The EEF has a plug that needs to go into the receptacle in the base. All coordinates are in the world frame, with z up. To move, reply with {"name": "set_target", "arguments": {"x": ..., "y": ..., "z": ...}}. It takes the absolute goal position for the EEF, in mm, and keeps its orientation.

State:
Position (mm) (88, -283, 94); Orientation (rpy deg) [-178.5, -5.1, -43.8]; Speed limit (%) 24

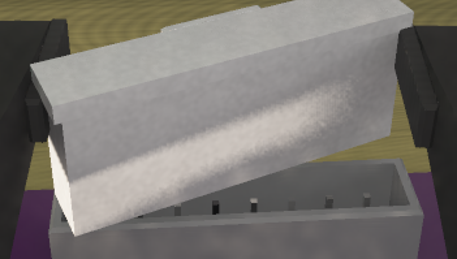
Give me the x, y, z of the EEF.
(88, -283, 94)
